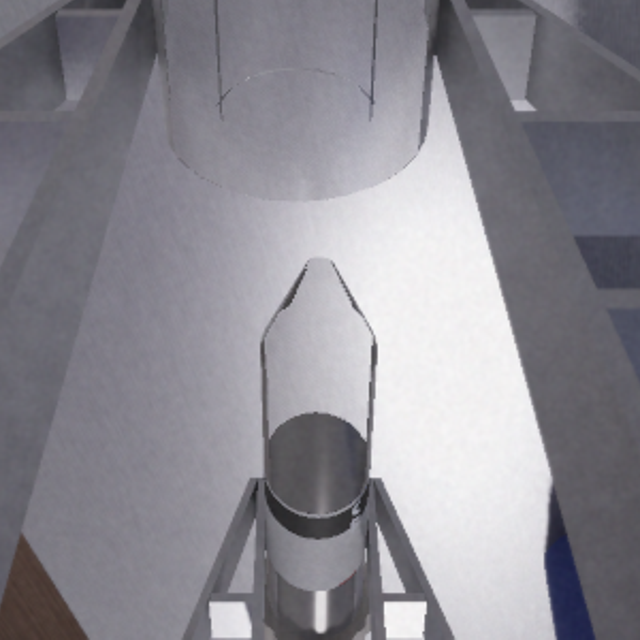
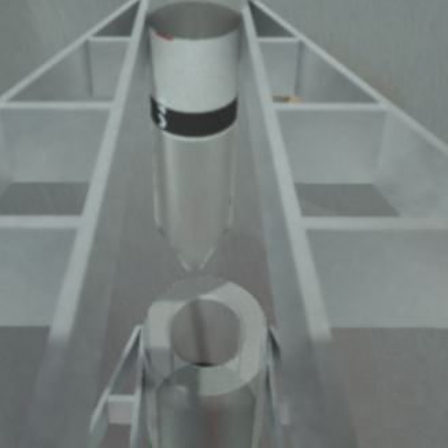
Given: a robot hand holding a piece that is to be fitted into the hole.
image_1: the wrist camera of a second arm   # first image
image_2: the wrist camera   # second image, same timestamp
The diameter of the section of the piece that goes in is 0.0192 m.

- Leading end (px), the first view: (320, 268)
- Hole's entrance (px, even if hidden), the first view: (296, 114)
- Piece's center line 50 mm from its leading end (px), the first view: (316, 470)
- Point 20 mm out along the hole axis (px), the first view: (296, 223)
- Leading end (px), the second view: (193, 264)
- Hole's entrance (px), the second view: (206, 328)
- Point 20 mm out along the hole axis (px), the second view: (206, 280)
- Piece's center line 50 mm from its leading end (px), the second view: (194, 104)
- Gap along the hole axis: 0.0278 m
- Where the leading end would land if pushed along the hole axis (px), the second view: (193, 333)
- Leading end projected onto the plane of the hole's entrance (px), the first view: (322, 120)

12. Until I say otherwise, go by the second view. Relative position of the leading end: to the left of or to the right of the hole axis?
Left

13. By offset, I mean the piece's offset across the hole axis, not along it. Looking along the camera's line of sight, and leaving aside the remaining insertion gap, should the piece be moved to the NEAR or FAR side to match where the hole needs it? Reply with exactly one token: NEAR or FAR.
FAR

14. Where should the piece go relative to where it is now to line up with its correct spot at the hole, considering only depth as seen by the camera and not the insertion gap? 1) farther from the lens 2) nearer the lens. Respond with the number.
1

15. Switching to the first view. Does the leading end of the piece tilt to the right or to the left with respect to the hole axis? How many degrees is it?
0.0°

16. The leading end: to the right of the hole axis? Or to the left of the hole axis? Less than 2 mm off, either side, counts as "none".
Right

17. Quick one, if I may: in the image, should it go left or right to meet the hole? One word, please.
left
